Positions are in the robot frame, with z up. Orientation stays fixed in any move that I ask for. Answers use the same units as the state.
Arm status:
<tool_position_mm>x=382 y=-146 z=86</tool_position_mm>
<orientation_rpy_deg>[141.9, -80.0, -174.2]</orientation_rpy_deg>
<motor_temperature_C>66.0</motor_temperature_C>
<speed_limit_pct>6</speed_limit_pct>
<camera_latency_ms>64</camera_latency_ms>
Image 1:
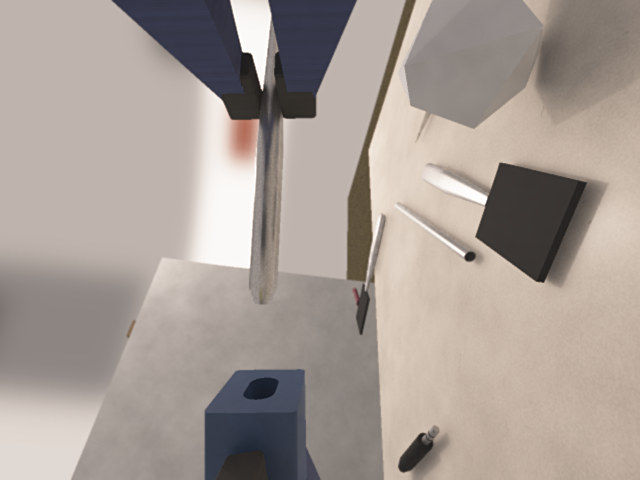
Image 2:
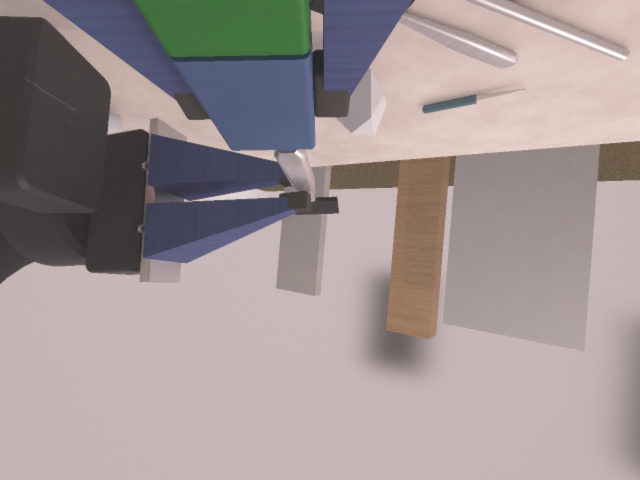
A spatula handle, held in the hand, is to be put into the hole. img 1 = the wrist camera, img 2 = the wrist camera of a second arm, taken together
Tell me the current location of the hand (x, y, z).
x=382 y=-146 z=86
